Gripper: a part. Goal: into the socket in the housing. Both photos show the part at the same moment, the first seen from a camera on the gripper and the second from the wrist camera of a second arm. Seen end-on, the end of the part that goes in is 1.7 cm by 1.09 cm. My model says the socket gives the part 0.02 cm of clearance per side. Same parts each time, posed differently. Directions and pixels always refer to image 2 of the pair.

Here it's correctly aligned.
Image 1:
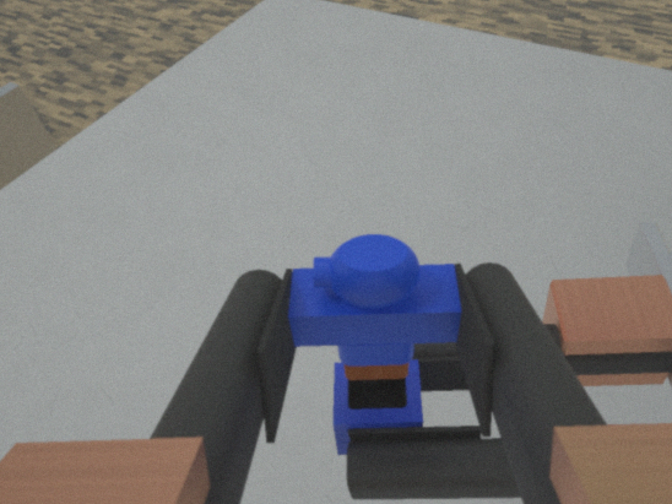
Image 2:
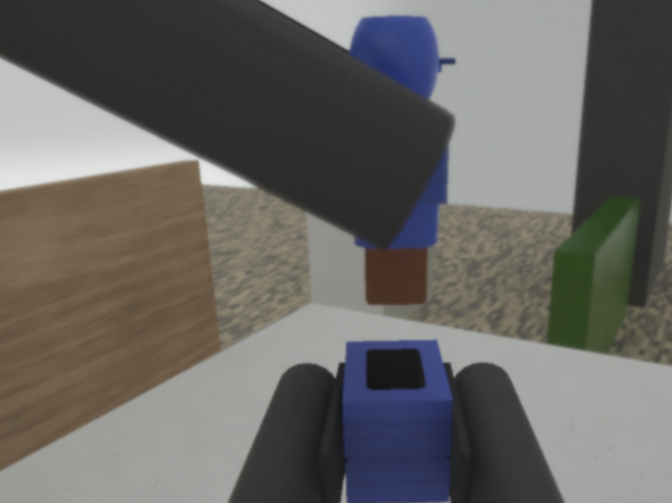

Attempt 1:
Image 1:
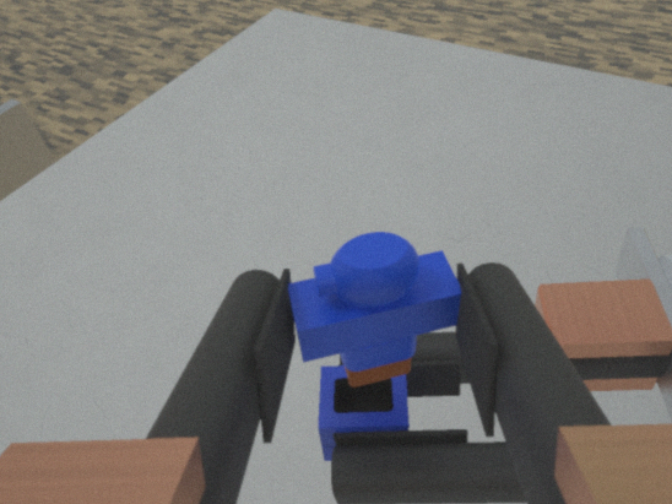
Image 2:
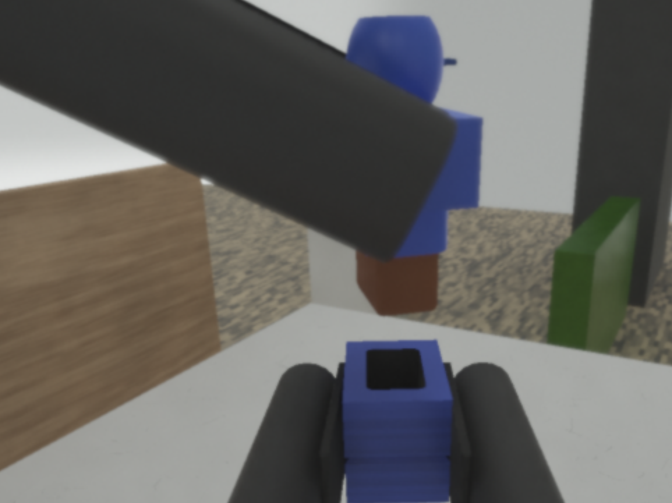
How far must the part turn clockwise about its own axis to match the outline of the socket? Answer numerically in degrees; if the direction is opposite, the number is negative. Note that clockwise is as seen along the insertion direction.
14.0
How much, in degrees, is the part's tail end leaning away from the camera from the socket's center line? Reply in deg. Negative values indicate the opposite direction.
-0.4
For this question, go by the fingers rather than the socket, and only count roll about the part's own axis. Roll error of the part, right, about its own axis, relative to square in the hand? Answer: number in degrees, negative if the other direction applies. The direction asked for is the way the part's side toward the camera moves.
14.0
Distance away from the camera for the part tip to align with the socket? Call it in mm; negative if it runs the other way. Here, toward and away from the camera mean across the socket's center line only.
4
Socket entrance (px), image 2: (394, 367)
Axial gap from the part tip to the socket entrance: 16 mm

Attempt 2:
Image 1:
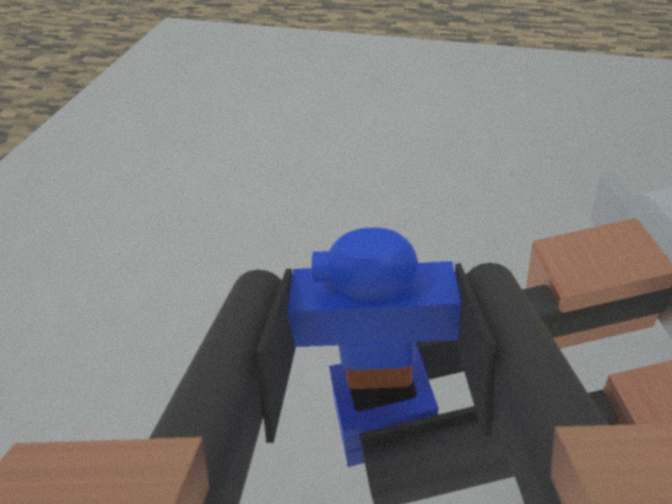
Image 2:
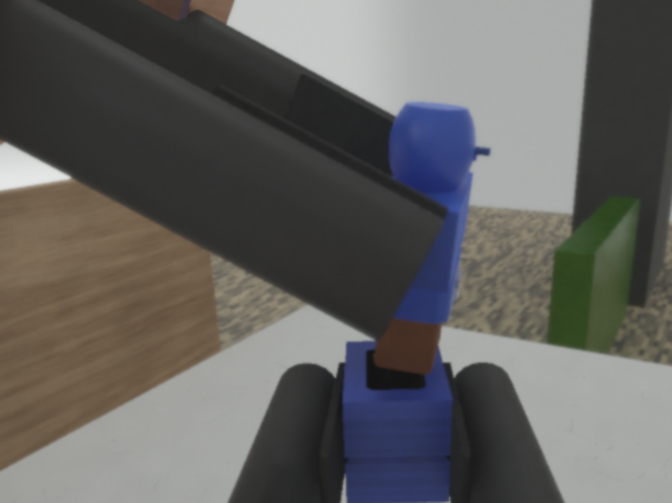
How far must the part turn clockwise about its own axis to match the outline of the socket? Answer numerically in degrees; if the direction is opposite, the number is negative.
-12.3
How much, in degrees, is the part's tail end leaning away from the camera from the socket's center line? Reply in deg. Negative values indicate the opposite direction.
0.3
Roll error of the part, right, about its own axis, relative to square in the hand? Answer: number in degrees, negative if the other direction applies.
-0.1
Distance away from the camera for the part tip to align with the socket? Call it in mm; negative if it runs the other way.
0
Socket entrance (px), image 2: (394, 367)
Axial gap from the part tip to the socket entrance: 3 mm
